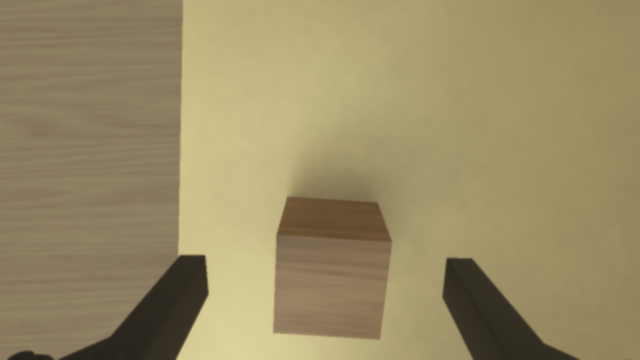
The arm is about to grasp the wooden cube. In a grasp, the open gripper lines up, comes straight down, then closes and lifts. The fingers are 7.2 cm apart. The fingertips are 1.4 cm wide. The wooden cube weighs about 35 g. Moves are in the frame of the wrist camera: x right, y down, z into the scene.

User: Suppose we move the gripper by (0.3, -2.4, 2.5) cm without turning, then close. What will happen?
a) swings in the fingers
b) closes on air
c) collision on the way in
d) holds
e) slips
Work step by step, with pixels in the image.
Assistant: Open fingertips: (234, 194) and (430, 196)
Their height above the table: 2.1 cm
Way in: clear.
Between the pads: nothing. They close 0.1 cm to the side of it.
Answer: b

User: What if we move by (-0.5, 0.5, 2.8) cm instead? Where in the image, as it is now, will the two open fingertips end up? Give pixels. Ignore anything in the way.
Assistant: (214, 269) and (406, 272)
